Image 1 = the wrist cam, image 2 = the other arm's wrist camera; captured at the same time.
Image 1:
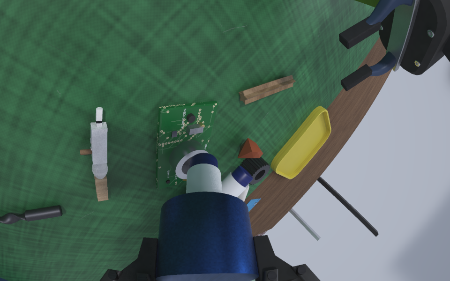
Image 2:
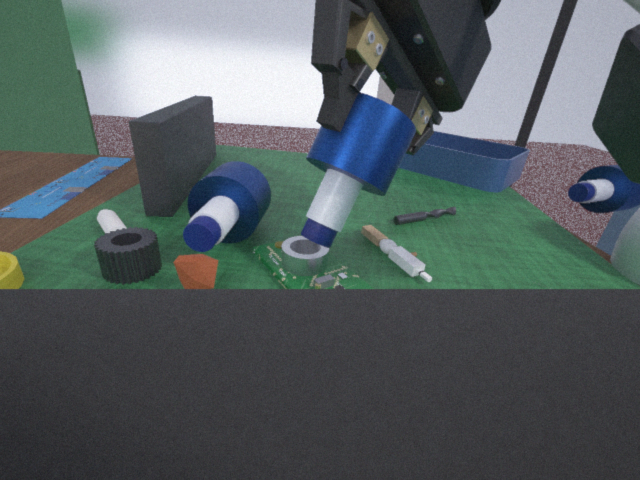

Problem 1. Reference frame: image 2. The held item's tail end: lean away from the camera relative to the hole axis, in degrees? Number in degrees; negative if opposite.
22.1

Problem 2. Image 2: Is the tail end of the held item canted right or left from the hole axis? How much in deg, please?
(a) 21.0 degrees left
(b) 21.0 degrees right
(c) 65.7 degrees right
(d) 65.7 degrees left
b

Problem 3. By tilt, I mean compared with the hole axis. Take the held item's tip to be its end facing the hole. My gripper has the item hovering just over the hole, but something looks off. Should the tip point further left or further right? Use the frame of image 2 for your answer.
Further right.

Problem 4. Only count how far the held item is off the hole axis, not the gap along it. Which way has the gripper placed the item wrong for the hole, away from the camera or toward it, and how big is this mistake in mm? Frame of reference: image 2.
Toward the camera, 10 mm.

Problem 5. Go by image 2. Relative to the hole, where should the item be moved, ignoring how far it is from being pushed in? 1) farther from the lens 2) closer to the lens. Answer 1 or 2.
1
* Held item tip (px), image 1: [203, 161]
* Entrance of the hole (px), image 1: [193, 165]
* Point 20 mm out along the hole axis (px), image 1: [207, 184]
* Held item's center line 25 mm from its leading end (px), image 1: [204, 193]
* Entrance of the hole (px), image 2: [305, 246]
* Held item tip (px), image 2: [315, 241]
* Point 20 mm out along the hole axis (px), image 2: [307, 216]
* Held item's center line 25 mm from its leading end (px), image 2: [334, 201]
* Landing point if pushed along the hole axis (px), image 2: [314, 255]
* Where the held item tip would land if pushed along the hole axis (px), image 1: [196, 153]

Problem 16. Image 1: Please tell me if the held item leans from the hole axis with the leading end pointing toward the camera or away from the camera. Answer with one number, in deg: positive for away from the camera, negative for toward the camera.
12.4

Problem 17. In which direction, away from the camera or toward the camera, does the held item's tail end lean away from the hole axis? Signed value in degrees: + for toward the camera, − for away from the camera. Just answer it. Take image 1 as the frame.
12.4

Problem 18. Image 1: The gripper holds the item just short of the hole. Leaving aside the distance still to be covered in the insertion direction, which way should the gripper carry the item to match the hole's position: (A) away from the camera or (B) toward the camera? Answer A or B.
A
